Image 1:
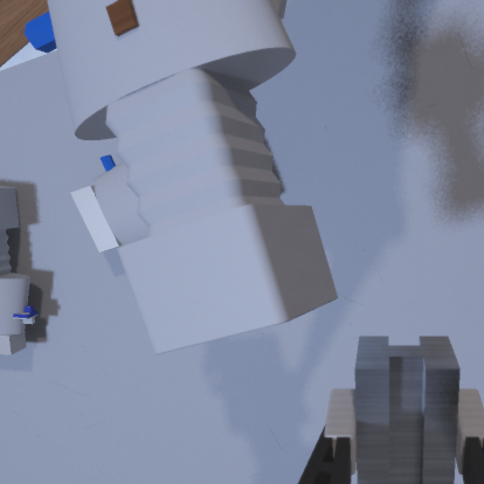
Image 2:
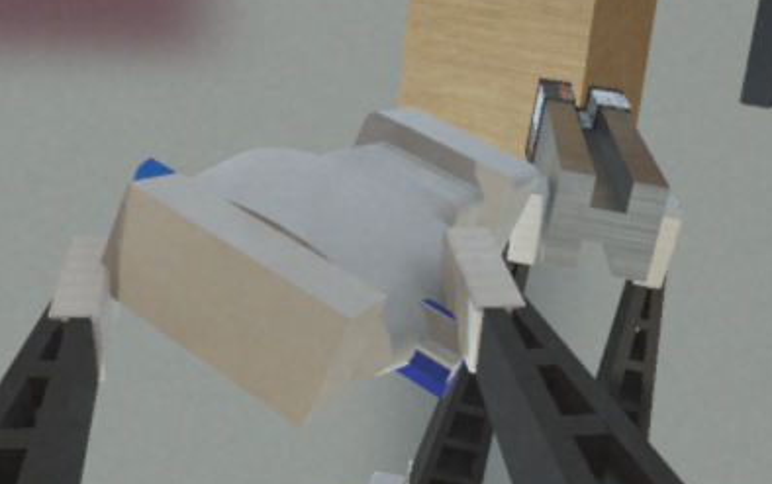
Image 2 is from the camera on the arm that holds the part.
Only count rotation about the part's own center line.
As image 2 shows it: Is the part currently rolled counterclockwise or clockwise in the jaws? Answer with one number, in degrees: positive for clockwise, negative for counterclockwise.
25

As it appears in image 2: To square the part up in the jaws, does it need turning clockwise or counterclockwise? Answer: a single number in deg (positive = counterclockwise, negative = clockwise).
25

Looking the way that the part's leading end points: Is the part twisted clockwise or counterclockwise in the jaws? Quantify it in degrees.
25° clockwise

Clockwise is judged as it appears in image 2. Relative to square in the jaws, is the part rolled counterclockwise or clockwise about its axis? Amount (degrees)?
25° clockwise
